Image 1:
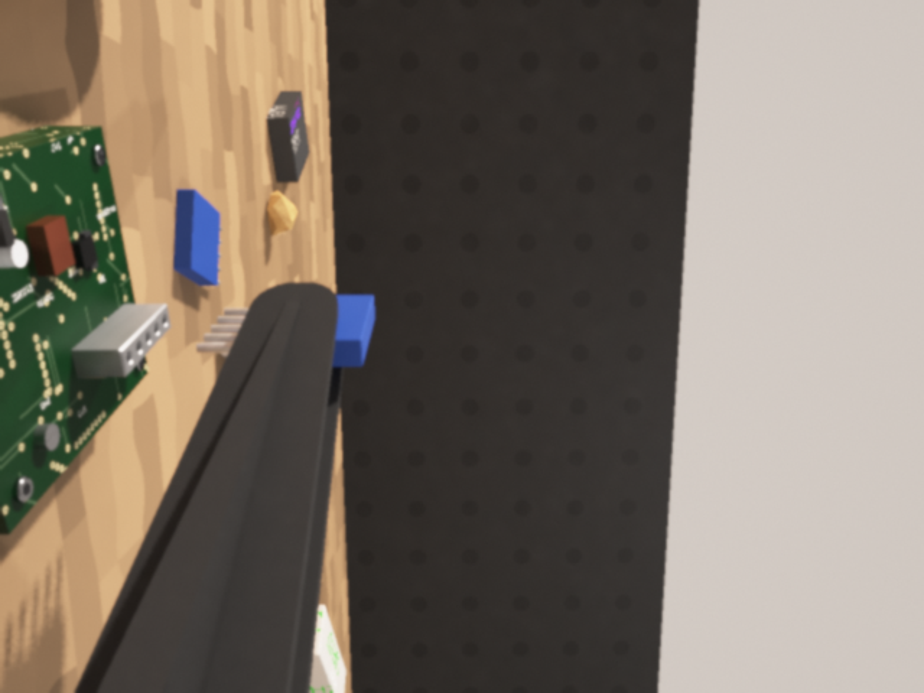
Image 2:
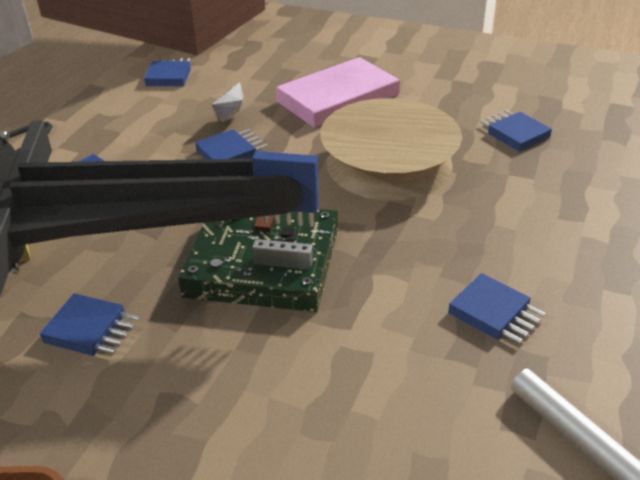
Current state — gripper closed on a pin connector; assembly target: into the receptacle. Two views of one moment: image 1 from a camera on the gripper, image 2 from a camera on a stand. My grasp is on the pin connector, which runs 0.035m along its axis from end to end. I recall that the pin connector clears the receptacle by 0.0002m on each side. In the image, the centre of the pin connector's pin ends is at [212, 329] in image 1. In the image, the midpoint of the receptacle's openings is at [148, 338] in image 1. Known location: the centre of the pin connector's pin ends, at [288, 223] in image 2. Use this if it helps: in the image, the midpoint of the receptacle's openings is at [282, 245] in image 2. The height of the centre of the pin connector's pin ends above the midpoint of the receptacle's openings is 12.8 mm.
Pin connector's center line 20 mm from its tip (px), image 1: [302, 328]
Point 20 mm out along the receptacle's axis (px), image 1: [240, 337]
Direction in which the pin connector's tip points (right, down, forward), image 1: [-1.00, 0.01, -0.01]
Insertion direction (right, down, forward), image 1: [-1.00, 0.01, -0.01]
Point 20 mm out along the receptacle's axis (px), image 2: [279, 210]
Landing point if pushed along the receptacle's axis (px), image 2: [290, 245]
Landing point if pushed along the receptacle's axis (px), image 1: [154, 329]
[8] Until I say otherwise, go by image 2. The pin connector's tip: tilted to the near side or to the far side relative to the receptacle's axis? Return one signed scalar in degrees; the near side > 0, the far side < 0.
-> 0
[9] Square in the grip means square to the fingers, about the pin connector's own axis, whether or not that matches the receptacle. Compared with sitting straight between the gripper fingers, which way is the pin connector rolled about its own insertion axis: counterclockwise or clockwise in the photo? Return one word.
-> clockwise
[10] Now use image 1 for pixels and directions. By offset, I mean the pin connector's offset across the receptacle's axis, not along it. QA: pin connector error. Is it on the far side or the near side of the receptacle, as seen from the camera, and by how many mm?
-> Far side, 3 mm
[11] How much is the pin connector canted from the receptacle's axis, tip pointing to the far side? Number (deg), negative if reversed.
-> 0
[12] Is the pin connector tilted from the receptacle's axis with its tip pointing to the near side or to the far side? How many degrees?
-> 0 degrees
